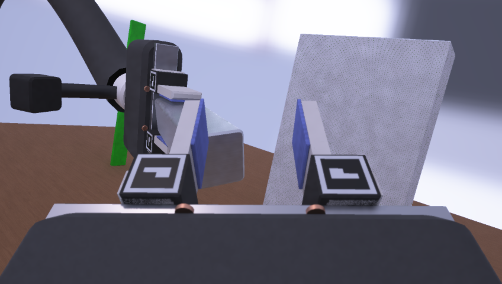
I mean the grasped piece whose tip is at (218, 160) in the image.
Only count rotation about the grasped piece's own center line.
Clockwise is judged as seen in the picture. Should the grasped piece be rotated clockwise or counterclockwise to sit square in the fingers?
Clockwise
